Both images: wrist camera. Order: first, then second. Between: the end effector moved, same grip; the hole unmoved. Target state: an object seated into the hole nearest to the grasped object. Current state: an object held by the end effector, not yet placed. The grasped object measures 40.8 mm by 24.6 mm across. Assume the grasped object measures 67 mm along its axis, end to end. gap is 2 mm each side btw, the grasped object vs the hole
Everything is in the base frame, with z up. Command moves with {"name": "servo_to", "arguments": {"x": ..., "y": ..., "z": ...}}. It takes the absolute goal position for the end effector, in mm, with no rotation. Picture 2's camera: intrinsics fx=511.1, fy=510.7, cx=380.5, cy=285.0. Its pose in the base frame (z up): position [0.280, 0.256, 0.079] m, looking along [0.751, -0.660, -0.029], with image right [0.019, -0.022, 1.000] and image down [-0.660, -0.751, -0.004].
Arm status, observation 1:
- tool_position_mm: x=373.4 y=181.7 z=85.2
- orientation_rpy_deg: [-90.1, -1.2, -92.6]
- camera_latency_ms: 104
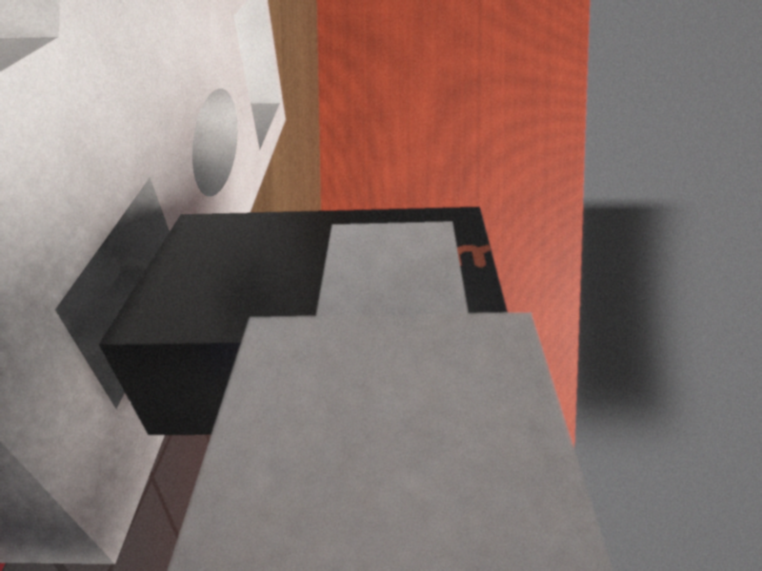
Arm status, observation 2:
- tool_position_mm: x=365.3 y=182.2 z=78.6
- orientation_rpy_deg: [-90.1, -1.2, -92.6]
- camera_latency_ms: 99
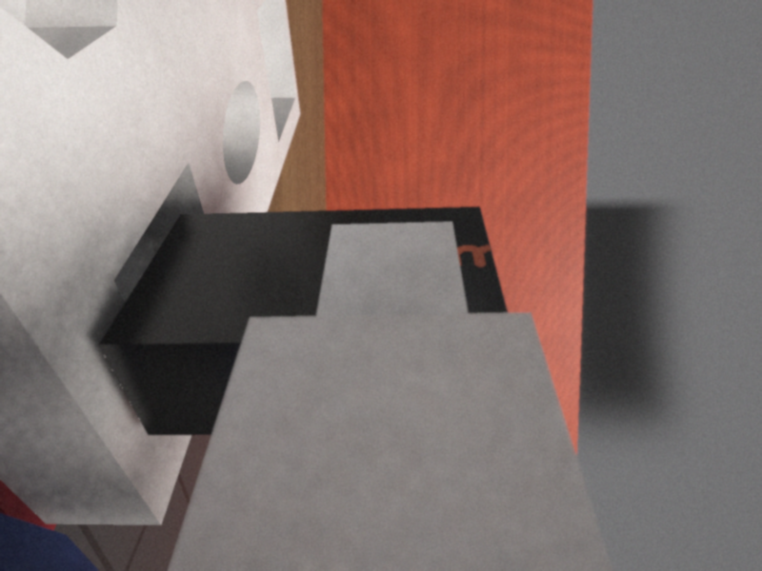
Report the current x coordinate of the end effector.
365.3 mm
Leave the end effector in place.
{"name": "servo_to", "arguments": {"x": 365.3, "y": 182.2, "z": 78.6}}
